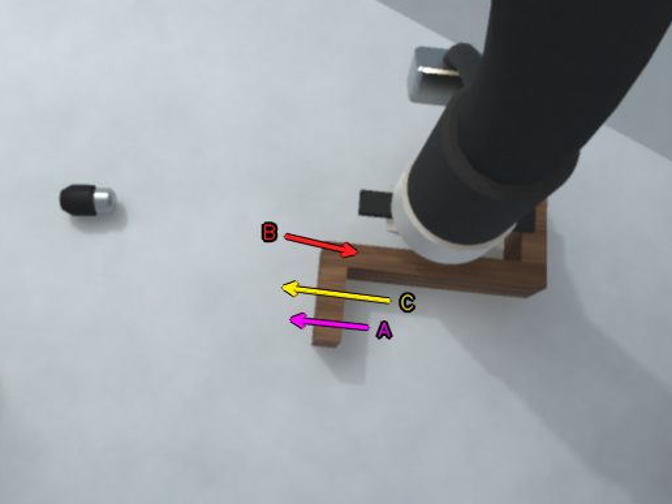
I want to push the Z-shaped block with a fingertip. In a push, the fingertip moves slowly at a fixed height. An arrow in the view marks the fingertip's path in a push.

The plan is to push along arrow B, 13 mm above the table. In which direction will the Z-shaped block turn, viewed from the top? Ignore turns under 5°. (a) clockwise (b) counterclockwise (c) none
c

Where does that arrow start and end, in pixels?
From [286, 236] to [354, 252]
